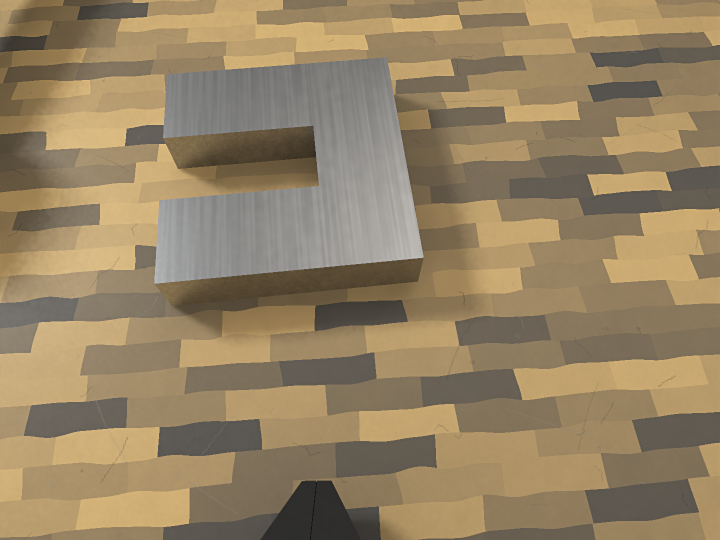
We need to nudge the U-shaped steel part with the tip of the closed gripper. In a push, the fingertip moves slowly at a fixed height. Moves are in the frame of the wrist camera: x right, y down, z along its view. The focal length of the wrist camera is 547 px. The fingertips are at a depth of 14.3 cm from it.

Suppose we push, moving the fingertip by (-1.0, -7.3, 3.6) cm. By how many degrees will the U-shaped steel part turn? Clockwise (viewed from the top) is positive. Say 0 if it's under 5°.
0
